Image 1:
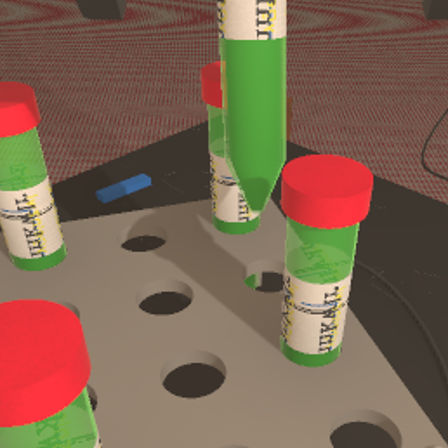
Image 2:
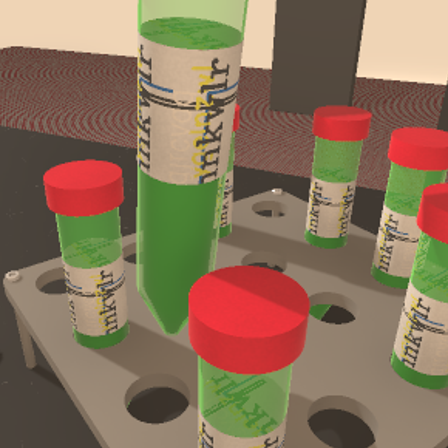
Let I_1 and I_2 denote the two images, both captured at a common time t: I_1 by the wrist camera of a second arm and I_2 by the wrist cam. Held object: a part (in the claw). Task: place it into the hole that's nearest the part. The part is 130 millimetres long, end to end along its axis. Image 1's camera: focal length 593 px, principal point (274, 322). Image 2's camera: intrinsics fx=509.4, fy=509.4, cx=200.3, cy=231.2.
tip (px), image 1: (256, 210)
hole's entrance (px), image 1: (268, 275)
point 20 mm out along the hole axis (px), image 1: (270, 237)
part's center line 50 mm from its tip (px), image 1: (253, 79)
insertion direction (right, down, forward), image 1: [-0.03, 0.74, 0.67]
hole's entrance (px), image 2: (157, 397)
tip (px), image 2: (171, 329)
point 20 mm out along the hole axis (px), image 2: (155, 355)
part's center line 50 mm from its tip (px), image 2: (179, 206)
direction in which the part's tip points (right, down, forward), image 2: [-0.08, 0.79, 0.60]
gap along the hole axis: 31.6 mm
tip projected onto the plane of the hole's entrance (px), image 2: (174, 397)
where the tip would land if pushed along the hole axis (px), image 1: (255, 272)
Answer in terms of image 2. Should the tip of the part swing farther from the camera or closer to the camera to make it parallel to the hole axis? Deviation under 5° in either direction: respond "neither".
closer
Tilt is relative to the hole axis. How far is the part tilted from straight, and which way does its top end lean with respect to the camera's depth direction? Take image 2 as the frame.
9 degrees, top end toward the camera
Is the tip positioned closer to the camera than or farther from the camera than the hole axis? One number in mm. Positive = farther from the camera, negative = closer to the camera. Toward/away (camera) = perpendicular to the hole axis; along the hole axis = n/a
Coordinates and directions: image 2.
-0.7
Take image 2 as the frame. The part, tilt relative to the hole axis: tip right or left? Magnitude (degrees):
left, 4°
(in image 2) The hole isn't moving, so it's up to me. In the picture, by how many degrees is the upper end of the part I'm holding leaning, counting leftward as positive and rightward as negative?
-4°
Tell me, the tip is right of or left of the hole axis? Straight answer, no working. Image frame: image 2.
right
